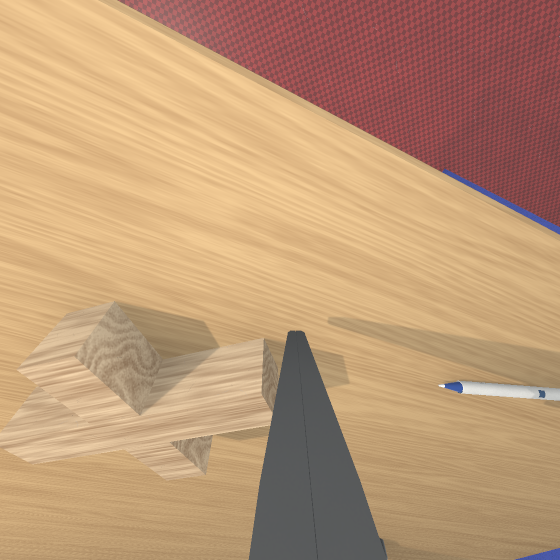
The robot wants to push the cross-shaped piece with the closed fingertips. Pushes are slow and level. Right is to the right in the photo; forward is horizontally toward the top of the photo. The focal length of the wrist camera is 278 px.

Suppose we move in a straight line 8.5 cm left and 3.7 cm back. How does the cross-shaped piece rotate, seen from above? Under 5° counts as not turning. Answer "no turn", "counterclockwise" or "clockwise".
counterclockwise
